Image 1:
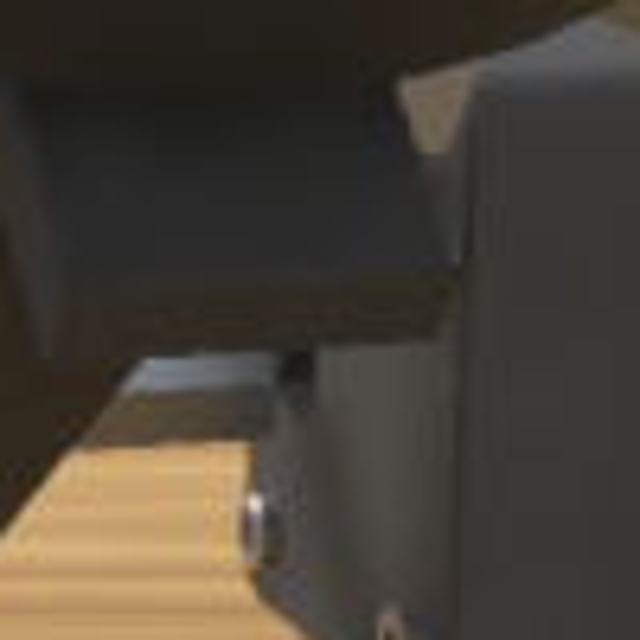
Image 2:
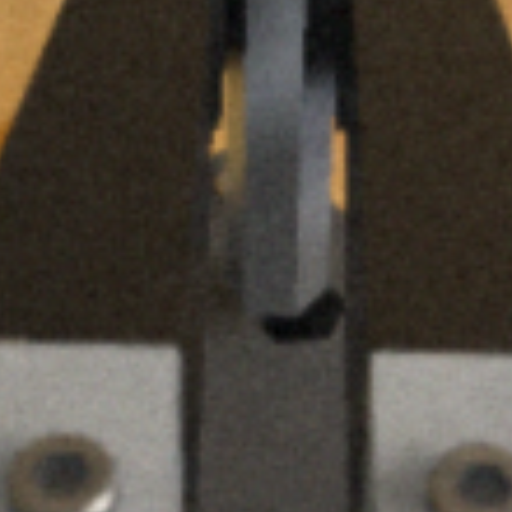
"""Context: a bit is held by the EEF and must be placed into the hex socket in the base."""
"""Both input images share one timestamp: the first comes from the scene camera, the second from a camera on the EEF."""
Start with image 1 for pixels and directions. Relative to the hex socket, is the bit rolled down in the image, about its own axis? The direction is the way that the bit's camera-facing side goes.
yes
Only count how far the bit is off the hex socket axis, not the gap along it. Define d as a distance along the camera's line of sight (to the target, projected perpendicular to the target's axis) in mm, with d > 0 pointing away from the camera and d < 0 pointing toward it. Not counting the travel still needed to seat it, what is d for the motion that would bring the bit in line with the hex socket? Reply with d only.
1.2
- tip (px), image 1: (261, 382)
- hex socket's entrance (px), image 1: (297, 362)
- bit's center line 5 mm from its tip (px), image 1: (185, 387)
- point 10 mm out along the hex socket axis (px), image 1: (144, 372)
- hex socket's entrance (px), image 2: (295, 306)
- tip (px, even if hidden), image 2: (276, 284)
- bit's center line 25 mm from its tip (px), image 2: (280, 46)
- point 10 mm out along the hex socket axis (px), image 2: (298, 218)
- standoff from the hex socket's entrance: 2.8 mm
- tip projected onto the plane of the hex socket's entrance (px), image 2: (275, 308)
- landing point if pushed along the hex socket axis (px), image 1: (304, 380)
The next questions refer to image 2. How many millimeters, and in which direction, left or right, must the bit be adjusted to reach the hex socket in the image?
1.6 mm, right
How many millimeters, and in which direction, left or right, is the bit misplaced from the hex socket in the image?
1.6 mm, left
